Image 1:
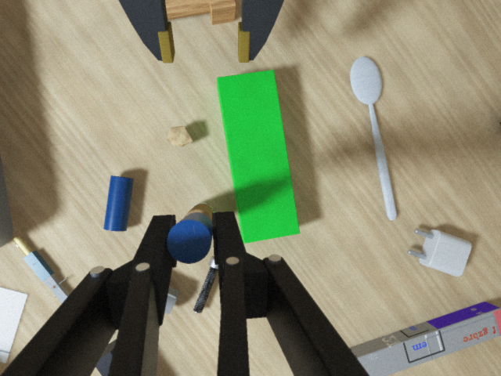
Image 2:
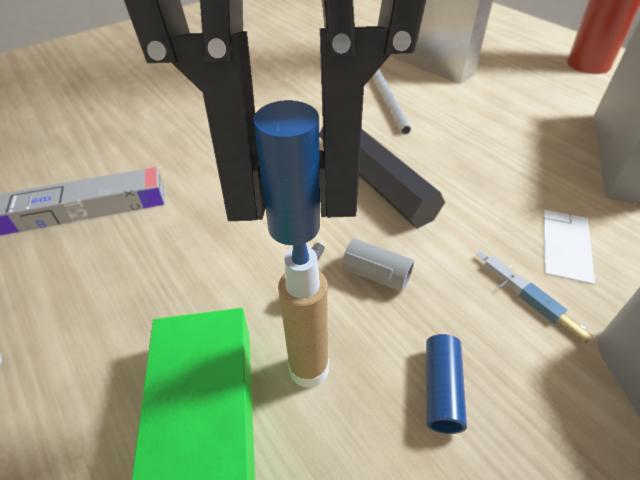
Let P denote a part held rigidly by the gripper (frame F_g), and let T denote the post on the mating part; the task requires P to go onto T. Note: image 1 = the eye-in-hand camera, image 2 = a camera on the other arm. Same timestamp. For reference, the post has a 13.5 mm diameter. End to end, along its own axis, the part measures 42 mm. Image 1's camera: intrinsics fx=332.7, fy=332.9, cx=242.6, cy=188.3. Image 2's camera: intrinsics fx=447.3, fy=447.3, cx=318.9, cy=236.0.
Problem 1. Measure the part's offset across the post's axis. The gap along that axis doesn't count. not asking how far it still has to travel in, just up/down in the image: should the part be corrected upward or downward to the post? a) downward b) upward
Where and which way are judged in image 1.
a
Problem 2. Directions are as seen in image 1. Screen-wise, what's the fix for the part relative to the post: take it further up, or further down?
Take it further down on the screen.
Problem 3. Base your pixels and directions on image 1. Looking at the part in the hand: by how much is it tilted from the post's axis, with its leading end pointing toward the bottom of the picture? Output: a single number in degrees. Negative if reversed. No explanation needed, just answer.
1
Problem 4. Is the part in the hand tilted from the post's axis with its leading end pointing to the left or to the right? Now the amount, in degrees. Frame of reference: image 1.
Right, 1 deg
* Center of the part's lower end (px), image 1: [196, 228]
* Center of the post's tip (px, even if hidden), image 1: [195, 230]
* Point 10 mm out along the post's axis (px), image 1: [194, 233]
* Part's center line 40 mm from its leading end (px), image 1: [189, 240]
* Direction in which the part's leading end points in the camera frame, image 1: [-0.07, 0.00, 1.00]
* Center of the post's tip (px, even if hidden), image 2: [299, 238]
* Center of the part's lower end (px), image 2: [293, 226]
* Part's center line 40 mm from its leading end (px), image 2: [287, 125]
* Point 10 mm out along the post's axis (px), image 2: [297, 217]
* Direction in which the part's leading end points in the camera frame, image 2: [0.00, 0.68, 0.74]
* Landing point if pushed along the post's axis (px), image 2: [295, 242]
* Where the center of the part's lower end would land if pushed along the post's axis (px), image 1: [197, 227]
